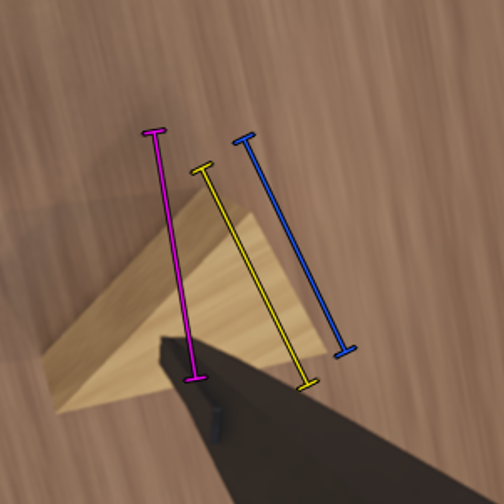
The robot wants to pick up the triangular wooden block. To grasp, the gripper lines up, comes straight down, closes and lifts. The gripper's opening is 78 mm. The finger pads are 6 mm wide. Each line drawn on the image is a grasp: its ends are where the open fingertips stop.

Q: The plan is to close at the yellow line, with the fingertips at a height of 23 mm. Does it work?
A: Yes.
